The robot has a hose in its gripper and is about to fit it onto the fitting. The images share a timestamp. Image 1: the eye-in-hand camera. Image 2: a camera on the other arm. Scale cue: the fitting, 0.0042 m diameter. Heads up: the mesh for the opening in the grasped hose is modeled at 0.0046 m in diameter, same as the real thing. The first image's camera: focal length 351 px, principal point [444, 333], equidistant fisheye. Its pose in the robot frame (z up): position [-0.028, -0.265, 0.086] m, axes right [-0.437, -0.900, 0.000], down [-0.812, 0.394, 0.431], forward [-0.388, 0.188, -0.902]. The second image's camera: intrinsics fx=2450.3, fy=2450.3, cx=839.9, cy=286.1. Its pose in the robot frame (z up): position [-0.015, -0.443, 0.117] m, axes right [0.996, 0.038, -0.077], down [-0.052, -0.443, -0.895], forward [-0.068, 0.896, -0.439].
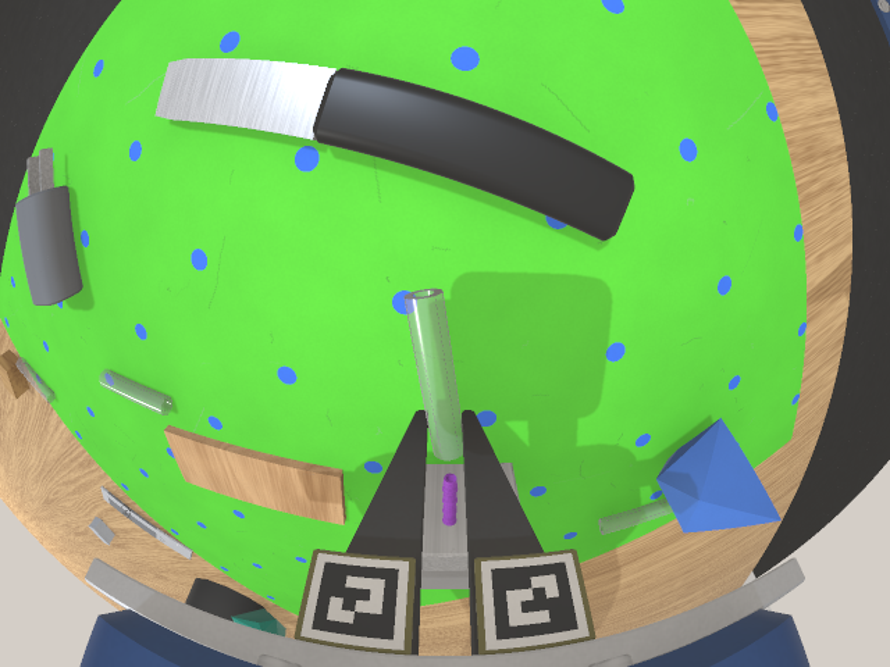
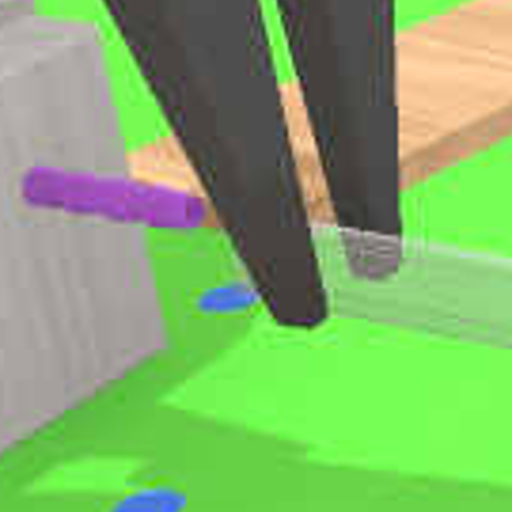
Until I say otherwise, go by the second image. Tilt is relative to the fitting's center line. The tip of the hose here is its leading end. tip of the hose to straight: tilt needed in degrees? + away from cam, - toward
+9°

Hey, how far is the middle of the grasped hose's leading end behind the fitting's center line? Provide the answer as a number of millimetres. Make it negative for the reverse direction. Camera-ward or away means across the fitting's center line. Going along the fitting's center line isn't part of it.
+2

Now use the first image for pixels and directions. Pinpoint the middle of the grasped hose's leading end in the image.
[449, 450]

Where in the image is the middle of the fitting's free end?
[450, 478]

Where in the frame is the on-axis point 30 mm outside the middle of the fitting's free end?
[451, 380]

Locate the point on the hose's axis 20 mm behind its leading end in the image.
[437, 381]

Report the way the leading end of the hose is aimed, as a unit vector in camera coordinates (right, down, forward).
[0.14, 0.93, 0.34]

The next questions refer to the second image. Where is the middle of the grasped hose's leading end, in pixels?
[254, 254]

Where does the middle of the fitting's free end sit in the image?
[192, 212]

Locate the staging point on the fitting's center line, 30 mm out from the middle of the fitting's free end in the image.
[450, 257]

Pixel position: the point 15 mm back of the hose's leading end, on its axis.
[396, 281]

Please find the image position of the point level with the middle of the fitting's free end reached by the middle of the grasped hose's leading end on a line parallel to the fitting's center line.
[200, 245]

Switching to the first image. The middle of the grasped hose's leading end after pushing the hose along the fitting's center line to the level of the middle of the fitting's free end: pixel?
[449, 468]
